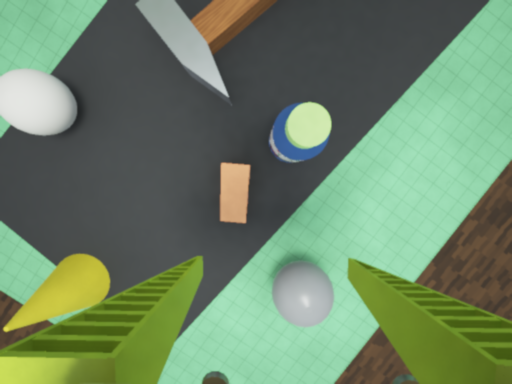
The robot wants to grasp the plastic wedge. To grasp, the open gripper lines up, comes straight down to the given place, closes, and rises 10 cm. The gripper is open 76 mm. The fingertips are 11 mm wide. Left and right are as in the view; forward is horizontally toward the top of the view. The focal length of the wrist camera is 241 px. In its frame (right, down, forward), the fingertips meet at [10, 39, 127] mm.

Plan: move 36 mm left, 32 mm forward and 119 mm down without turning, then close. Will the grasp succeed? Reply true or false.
true

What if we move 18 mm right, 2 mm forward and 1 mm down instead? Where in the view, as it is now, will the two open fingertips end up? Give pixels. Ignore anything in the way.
[236, 261] and [380, 264]

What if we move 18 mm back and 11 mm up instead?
[198, 310] and [355, 313]
